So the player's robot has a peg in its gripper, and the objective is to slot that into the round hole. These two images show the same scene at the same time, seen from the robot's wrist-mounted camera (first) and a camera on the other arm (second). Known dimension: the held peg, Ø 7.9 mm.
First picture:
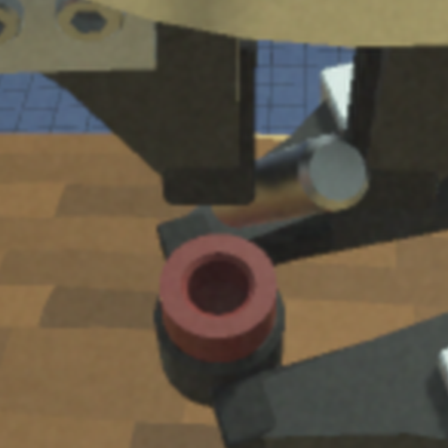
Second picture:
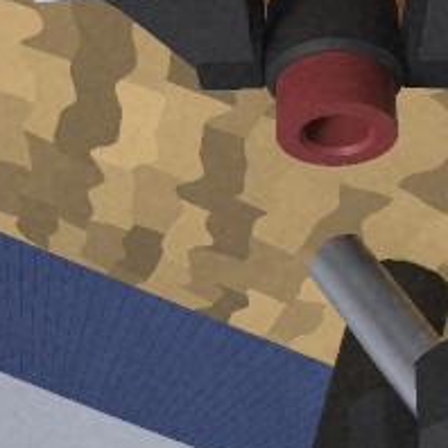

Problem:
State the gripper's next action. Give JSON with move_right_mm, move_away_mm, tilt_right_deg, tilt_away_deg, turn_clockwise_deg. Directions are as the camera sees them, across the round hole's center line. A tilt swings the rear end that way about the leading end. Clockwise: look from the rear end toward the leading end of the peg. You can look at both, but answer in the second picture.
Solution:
{"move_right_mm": 1.3, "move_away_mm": 3.5, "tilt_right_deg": -31, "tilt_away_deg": 10, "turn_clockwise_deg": 0}
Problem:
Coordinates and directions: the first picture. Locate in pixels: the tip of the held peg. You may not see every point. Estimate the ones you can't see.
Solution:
(236, 198)
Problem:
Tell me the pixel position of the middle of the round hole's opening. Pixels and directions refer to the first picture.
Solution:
(218, 284)
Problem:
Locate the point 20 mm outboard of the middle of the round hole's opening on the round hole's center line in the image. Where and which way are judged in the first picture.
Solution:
(214, 211)
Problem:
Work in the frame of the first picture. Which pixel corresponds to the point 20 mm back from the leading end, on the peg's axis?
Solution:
(289, 183)
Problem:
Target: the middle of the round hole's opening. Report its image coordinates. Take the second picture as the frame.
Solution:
(337, 136)
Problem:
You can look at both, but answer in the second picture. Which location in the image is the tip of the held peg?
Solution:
(331, 251)
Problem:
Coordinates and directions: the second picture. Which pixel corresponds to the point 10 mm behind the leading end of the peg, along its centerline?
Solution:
(376, 309)
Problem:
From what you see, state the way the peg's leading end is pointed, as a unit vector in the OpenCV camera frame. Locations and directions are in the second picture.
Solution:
[-0.52, -0.73, 0.44]
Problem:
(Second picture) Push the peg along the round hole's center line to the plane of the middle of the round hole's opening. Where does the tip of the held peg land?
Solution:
(327, 122)
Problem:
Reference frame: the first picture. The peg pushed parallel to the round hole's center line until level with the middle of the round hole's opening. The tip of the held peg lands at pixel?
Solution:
(238, 270)
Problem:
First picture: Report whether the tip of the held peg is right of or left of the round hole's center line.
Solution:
right
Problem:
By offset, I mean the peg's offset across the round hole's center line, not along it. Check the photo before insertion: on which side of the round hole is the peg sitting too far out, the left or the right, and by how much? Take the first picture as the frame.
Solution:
The right, 3.0 mm
